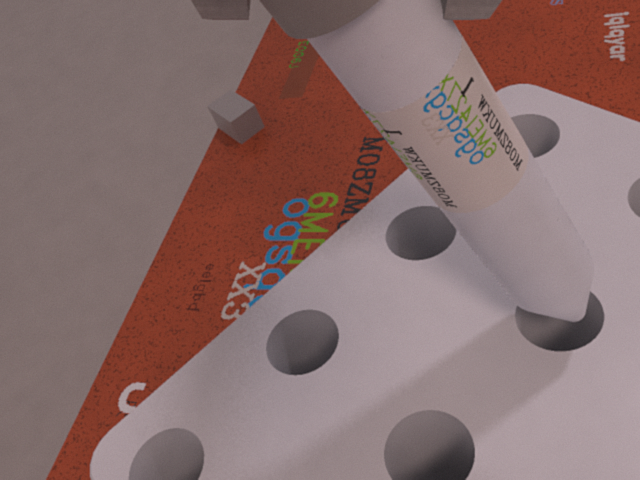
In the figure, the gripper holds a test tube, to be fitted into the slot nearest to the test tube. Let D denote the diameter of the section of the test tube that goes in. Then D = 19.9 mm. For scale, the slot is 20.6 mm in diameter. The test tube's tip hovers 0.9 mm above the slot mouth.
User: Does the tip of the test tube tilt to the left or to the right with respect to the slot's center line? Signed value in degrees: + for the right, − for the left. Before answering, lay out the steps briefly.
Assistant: Tip at x=575, y=312
50 mm back along its center line: x=490, y=189
If it were straight, that would be at x=569, y=164
The difference has a component of 80.4 px to the left
At about 5.44 px/mm, that's 80.4 / 5.44 = 14.8 mm
Its top leans asin(14.8 / 50) = 17° that way, so its tip points to the right
Answer: 17

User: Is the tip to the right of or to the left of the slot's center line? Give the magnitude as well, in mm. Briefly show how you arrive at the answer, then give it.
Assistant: Tip at x=575, y=312, slot at x=558, y=315
Gap along the axis ≈ 0.9 mm
Pushed straight in, it lands at x=575, y=314
Its miss has a component of 16.3 px to the right
Scale that way ≈ 4.38 px/mm
Offset = 16.3 / 4.38 = 3.7 mm
Answer: Right, 3.7 mm

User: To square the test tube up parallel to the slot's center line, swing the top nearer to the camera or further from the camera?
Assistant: Further
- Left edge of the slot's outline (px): x=515, y=315
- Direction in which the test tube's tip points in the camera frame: [0.56, 0.55, 0.62]
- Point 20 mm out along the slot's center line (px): x=555, y=264
